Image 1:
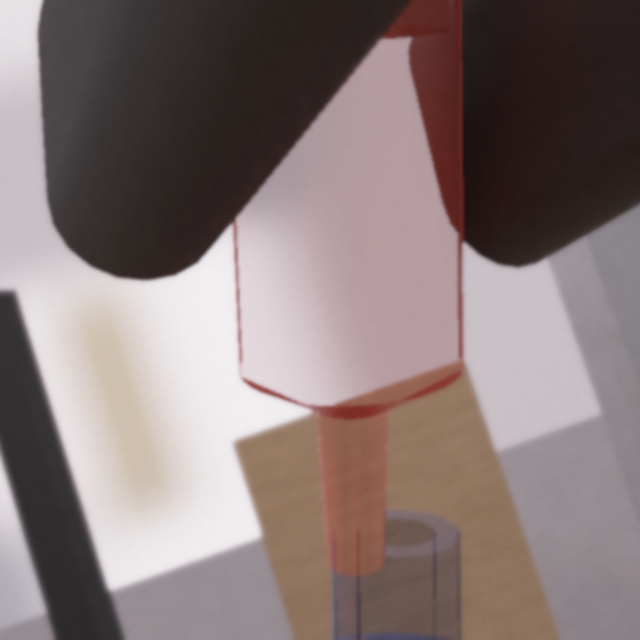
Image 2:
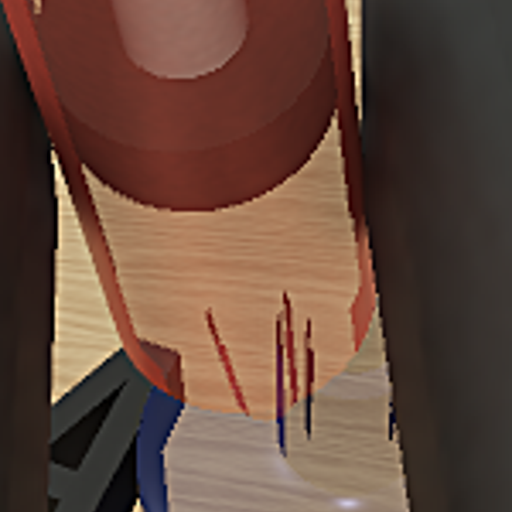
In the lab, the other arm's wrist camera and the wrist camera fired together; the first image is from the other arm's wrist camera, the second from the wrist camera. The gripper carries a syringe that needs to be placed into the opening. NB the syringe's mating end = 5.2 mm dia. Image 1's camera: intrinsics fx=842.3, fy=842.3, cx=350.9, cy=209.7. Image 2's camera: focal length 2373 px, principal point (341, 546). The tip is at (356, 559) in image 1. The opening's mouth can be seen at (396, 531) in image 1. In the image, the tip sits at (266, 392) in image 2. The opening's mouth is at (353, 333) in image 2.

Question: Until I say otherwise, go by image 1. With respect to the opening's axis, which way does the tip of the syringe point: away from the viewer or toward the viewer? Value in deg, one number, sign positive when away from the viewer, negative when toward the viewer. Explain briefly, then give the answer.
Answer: If it were straight, the syringe would be seen about 68° from end-on
It's seen about 60° from end-on
Its back end leans 68 - 60 = 8° toward the viewer, so its tip points away from the viewer
=> 8

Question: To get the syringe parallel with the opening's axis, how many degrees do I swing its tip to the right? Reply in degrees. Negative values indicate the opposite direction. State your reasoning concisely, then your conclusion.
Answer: Tip at (356, 559)
30 mm back along its center line: (345, 152)
If it were straight, that would be at (353, 153)
The difference has a component of 6.4 px to the left
At about 13.95 px/mm, that's 6.4 / 13.95 = 0.5 mm
Its back end leans asin(0.5 / 30) = 1° that way, so its tip points to the right
=> -1

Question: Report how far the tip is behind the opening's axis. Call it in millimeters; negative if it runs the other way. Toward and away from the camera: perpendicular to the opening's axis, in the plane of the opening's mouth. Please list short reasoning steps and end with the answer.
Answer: Image 1: tip at (356, 559), opening at (396, 531)
Image 2: tip at (266, 392), opening at (353, 333)
Let g be the gap along the axis, d the offset away from image 1's camera, and s the offset to the right in image 1
s ≈ -3.1 mm
In image 1 it looks -2.0 mm out along the axis: 0.94 g + 0.34 d + 0.01 s = -2.0
In image 2 it looks -4.1 mm out along the axis: 0.54 g + 0.77 d - 0.33 s = -4.1
Solving: g = 0.4 mm, d = -6.9 mm
=> -6.9

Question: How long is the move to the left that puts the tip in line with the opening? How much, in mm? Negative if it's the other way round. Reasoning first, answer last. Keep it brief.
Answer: Tip at (356, 559), opening at (396, 531)
Gap along the axis ≈ 0.5 mm
Pushed straight in, it lands at (356, 566)
Its miss has a component of 40.0 px to the left
Scale that way ≈ 12.86 px/mm
Offset = 40.0 / 12.86 = 3.1 mm
=> -3.1
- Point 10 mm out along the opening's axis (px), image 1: (395, 409)
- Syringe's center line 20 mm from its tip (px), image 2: (234, 251)
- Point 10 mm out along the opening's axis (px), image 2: (356, 246)
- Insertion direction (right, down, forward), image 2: [-0.01, 0.47, 0.88]
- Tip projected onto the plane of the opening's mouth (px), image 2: (266, 395)

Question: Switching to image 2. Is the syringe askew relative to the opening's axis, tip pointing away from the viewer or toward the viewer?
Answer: Away

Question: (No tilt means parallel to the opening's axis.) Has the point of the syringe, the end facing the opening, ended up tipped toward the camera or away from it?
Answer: Away from it
